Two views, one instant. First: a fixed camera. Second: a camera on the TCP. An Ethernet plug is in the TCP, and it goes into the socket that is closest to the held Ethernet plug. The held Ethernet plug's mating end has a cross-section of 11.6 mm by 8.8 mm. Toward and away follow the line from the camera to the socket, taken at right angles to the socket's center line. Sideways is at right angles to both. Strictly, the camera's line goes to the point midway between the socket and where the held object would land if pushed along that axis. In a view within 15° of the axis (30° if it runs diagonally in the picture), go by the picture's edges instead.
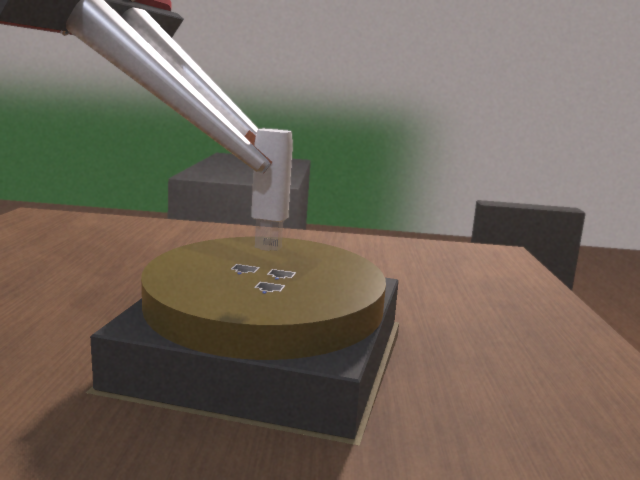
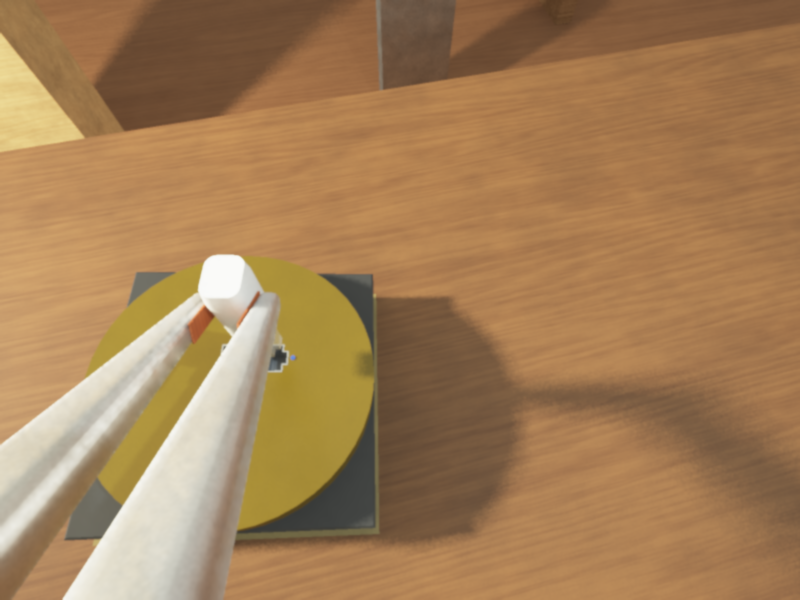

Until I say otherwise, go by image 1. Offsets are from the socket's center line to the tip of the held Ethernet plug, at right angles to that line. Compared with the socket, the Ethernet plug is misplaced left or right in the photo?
Left
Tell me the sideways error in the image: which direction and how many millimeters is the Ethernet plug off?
Left, 1.5 mm
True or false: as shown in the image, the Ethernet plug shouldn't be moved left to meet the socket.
True
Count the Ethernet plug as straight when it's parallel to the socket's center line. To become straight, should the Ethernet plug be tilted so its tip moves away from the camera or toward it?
It should be tilted so its tip moves away from the camera.
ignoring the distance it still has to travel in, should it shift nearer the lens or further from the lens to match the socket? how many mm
further from the lens, 0.9 mm
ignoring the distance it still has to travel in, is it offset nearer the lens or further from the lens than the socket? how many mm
nearer the lens, 0.9 mm
